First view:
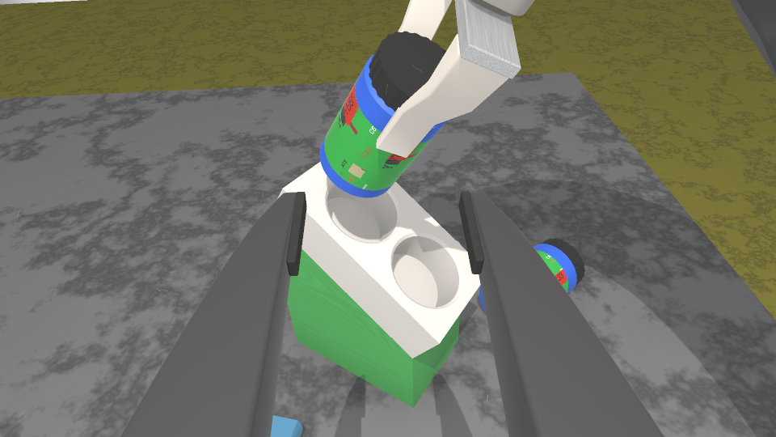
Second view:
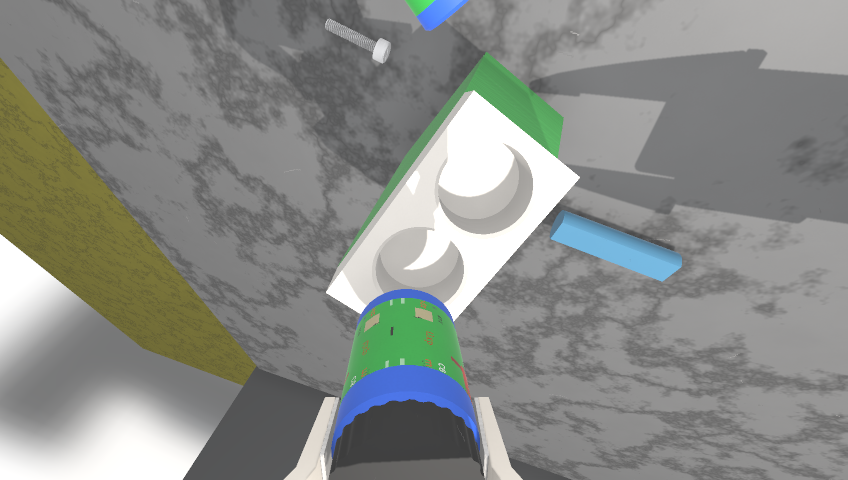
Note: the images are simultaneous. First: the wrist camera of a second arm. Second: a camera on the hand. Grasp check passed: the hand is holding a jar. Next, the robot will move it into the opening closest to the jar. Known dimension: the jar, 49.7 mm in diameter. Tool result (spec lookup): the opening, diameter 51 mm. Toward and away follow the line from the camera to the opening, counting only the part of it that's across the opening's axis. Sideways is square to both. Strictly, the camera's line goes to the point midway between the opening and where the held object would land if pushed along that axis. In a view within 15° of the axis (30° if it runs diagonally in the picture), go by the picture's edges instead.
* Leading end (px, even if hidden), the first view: (357, 164)
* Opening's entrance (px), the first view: (364, 206)
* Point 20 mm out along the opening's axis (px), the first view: (376, 191)
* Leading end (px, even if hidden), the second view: (405, 330)
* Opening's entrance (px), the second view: (419, 272)
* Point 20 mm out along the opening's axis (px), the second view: (420, 288)
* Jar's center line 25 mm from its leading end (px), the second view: (406, 362)
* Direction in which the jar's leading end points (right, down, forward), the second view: [-0.04, -0.33, 0.94]
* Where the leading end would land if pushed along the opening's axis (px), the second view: (407, 300)
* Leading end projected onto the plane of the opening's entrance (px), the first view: (339, 190)

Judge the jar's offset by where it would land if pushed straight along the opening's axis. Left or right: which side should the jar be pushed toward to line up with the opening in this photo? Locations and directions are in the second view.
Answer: right

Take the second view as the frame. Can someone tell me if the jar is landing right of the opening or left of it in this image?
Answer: It's landing left of it.

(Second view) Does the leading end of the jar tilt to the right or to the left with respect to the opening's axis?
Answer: Left

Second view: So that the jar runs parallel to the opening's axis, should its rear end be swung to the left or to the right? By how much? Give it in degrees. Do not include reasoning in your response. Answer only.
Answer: 2° left

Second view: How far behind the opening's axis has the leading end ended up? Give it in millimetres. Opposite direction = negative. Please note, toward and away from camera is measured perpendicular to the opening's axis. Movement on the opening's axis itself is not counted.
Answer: +18.3

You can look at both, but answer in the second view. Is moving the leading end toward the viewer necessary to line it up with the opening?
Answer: Yes
